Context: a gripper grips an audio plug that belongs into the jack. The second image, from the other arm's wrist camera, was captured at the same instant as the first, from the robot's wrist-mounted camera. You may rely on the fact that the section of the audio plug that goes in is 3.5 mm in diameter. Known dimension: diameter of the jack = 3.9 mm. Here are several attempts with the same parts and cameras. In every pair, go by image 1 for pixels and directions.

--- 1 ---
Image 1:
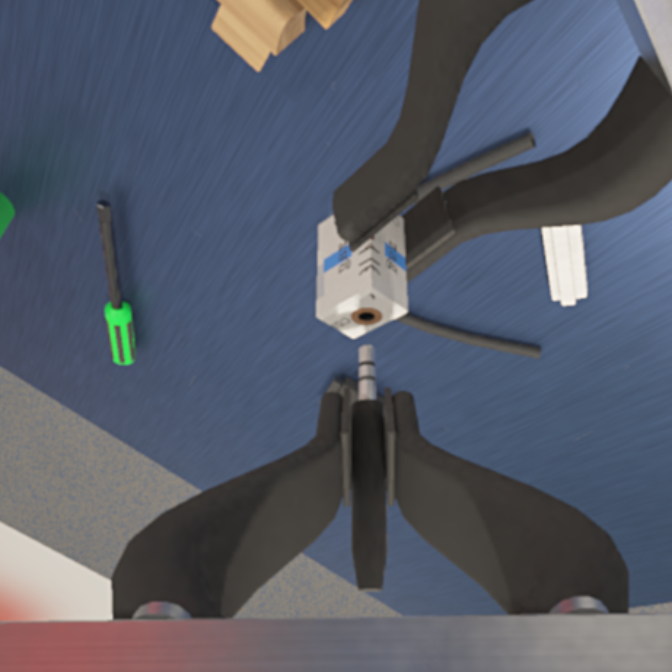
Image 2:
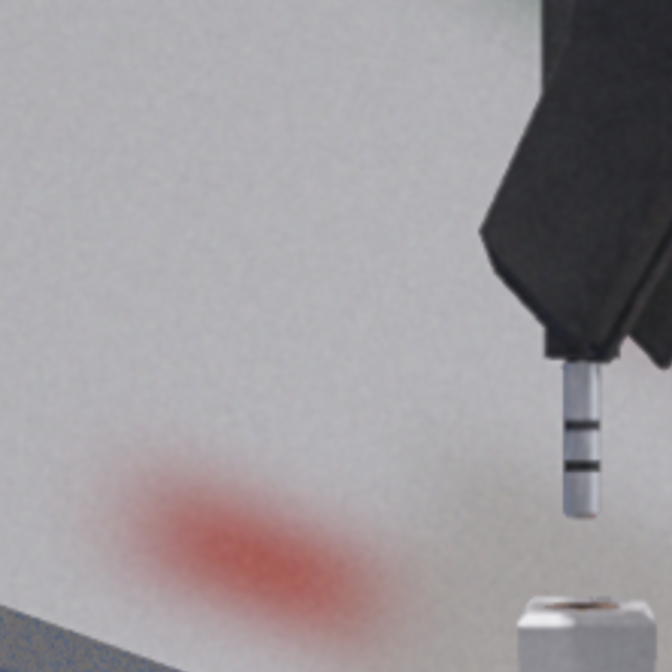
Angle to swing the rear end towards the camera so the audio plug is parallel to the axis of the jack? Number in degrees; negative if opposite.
0
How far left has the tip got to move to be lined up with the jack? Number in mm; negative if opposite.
0.0
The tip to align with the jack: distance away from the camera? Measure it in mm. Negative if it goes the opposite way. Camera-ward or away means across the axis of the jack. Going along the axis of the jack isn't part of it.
0.0
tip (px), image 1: [366, 347]

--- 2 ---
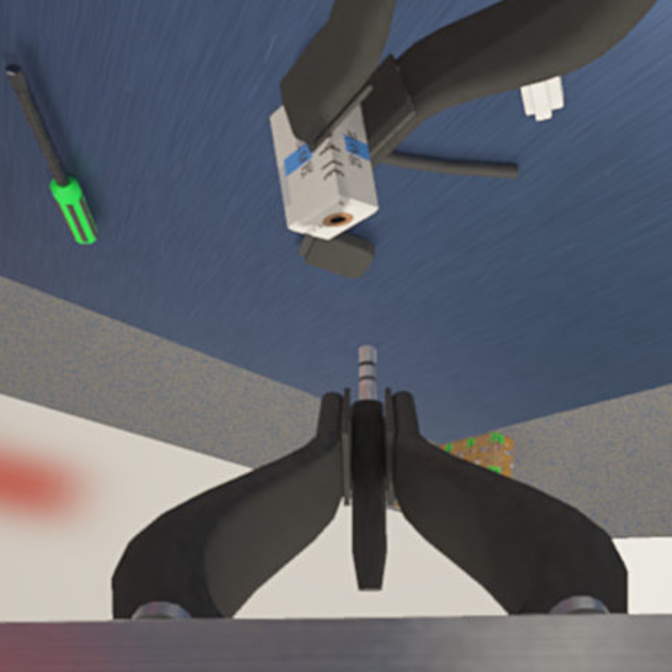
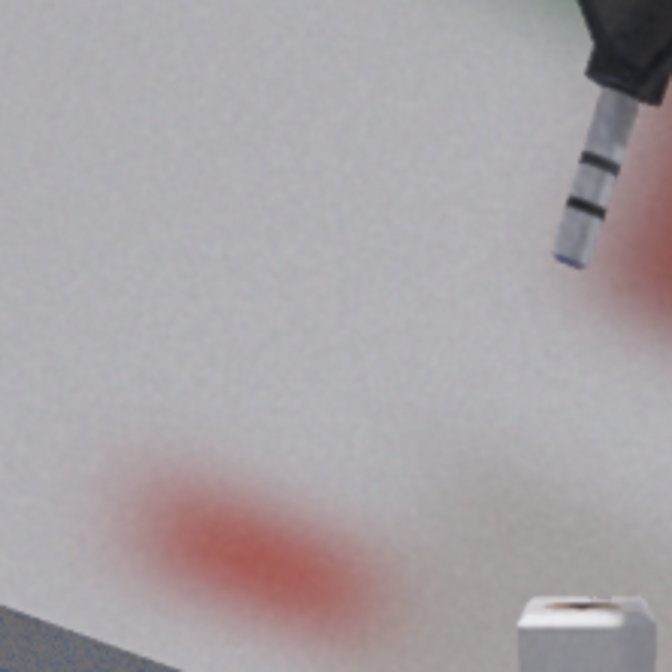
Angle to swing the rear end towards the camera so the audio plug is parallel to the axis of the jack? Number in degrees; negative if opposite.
-19
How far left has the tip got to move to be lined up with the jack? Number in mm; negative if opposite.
1.6
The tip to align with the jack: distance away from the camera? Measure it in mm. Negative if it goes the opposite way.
-0.2
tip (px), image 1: [366, 347]

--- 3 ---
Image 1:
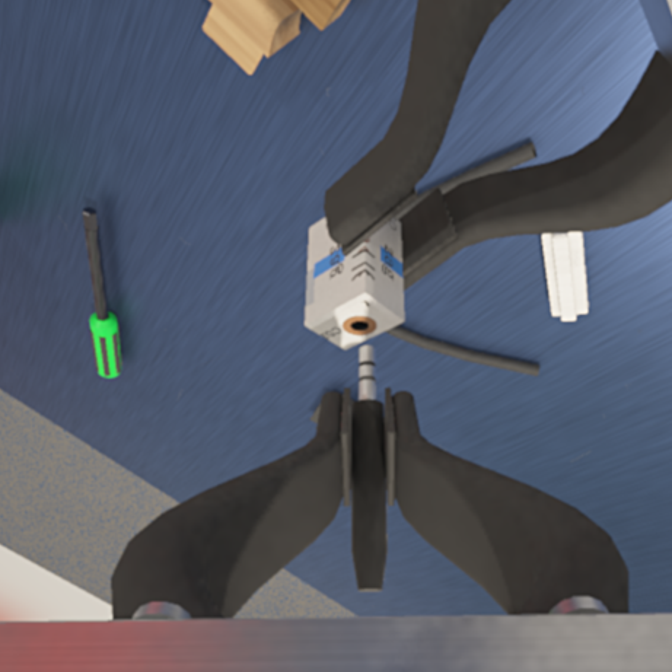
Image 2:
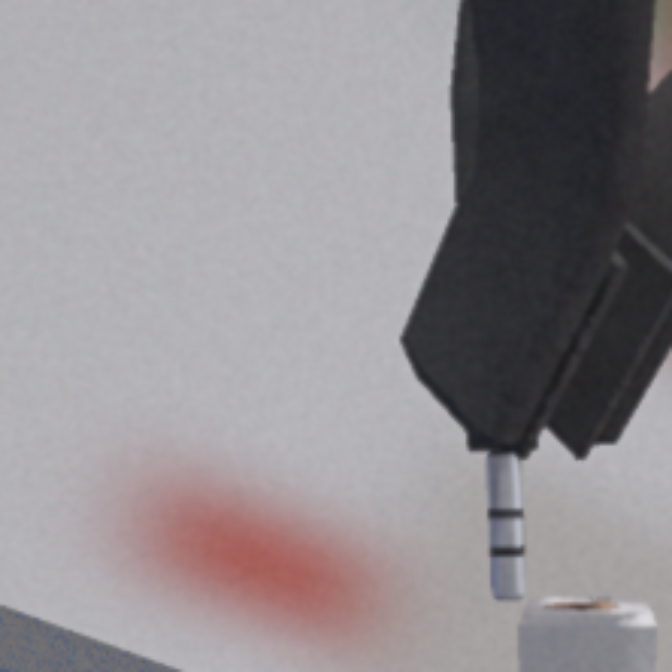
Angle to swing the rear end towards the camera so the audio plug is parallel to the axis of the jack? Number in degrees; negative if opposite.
2
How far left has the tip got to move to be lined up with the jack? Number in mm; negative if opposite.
1.5
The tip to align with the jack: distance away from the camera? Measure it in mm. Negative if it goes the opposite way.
-8.1
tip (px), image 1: [366, 347]

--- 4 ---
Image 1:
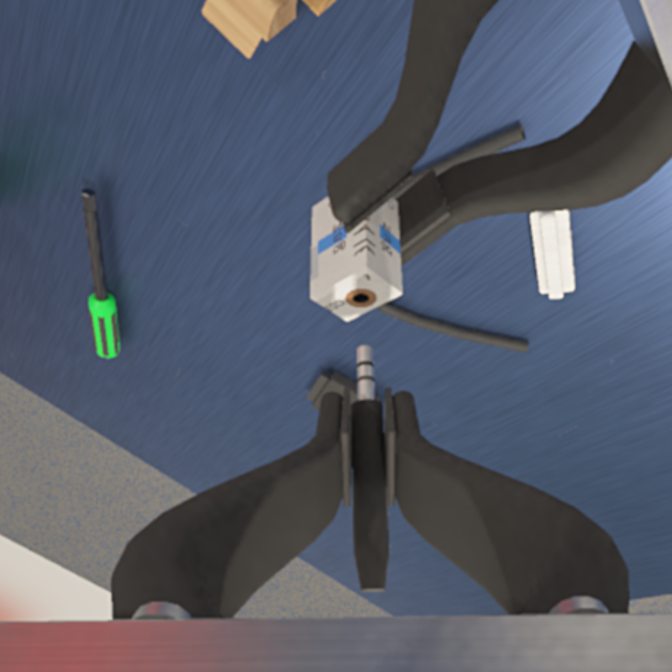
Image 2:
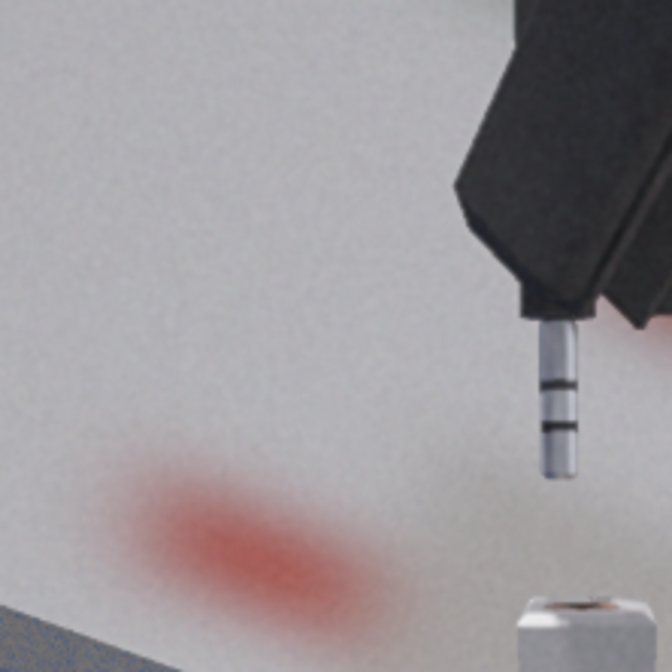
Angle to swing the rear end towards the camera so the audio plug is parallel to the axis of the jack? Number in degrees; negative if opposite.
0
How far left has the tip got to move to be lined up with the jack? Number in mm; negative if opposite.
0.7
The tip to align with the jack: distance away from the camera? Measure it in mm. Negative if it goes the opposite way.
-2.1
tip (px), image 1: [364, 347]
